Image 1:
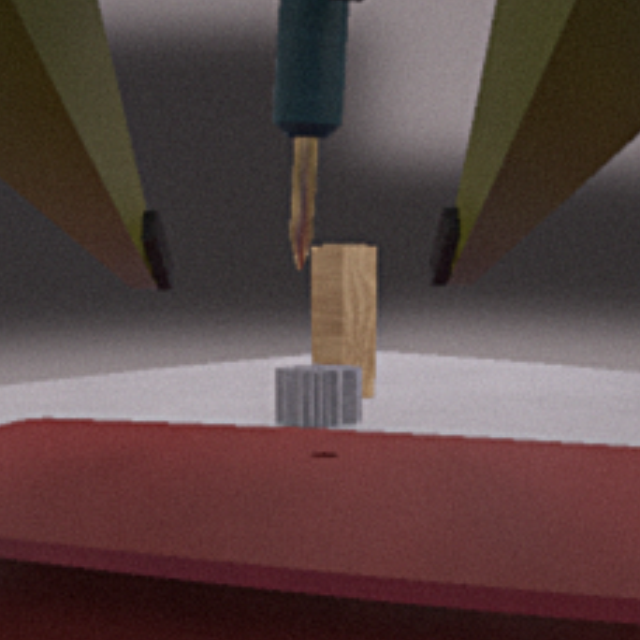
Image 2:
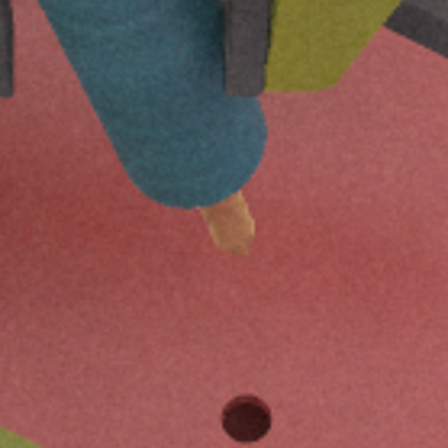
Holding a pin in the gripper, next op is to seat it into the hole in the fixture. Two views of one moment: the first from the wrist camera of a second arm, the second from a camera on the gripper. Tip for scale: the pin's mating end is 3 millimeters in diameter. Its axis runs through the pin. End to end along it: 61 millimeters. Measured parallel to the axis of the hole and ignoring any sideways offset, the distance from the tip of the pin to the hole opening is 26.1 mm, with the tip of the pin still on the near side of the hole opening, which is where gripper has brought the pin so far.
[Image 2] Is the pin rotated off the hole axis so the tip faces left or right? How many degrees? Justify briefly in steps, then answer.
Tip at [243, 255]
30 mm back along its center line: [163, 69]
If it were straight, that would be at [242, 59]
The difference has a component of 78.9 px left
At about 17.09 px/mm, that's 78.9 / 17.09 = 4.6 mm
Its tail end leans asin(4.6 / 30) = 9° that way, so its tip points right
Answer: 9 degrees right
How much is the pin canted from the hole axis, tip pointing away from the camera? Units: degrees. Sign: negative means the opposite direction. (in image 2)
1
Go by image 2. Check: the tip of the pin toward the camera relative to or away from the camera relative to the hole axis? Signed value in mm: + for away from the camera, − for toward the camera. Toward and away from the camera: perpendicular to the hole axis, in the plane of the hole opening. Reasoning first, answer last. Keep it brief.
Image 2: tip at [243, 255], hole at [246, 418]
Image 1: tip at [299, 269], hole at [324, 455]
Let g be the gap along the axis, d the offset away from image 2's camera, and s the offset to the right in image 2
s ≈ -0.1 mm
In image 2 it looks 11.5 mm out along the axis: 0.31 g + 0.95 d = 11.5
In image 1 it looks 25.4 mm out along the axis: 0.98 g - 0.05 d + 0.17 s = 25.4
Solving: g = 26.1 mm, d = 3.6 mm
Answer: 3.6
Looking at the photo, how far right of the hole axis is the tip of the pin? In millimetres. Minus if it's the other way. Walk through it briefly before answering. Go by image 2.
Tip at [243, 255], hole at [246, 418]
Gap along the axis ≈ 26.1 mm
Pushed straight in, it lands at [244, 378]
Its miss has a component of 1.5 px left
Scale that way ≈ 12.4 px/mm
Offset = 1.5 / 12.4 = 0.1 mm
Answer: -0.1
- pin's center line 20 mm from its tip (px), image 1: [307, 124]
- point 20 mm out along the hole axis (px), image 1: [323, 313]
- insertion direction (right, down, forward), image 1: [0.00, 0.97, 0.22]
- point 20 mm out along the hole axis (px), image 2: [245, 331]
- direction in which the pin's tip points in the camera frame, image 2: [0.20, 0.21, 0.96]
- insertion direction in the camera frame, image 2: [0.04, 0.22, 0.97]
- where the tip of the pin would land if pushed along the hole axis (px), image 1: [300, 456]
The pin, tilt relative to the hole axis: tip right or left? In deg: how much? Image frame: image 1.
3 degrees left
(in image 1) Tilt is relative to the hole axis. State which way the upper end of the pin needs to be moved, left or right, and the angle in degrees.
Left, 3 degrees
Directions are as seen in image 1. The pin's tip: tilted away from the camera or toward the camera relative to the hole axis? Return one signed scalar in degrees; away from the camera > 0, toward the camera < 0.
8
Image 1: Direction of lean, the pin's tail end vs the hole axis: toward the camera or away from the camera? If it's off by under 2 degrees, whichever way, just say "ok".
toward
